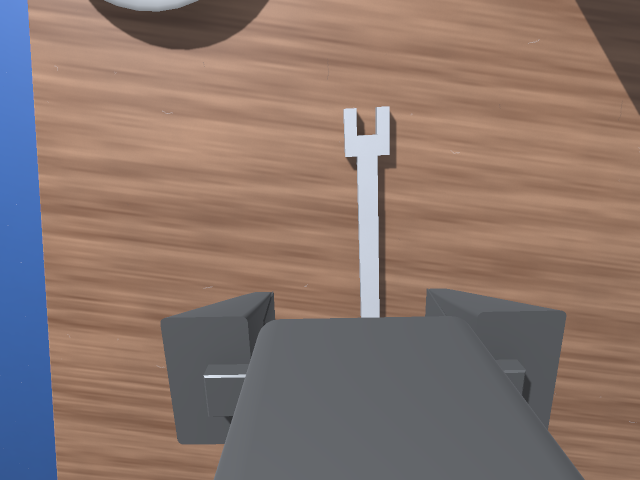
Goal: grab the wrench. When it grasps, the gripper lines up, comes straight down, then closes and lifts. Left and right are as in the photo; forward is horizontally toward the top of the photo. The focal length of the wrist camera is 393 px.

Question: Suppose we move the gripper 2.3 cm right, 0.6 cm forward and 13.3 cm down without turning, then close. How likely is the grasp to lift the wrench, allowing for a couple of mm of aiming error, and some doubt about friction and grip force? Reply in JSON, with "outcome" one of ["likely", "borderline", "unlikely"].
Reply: {"outcome": "borderline"}

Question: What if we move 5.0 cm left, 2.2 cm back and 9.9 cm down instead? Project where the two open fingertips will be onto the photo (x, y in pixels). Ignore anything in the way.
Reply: (218, 272) and (310, 270)

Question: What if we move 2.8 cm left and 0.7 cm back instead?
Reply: (207, 322) and (356, 320)

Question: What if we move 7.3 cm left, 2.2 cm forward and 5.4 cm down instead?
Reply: (147, 224) and (264, 221)

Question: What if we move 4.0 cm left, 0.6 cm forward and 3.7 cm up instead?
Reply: (133, 340) and (329, 337)

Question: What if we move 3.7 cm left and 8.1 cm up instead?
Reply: (56, 473) and (346, 469)

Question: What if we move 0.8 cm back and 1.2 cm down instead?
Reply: (278, 312) and (417, 309)

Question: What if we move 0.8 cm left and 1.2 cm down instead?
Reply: (259, 296) and (400, 293)

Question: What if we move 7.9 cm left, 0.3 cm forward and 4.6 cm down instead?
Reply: (134, 264) and (252, 262)
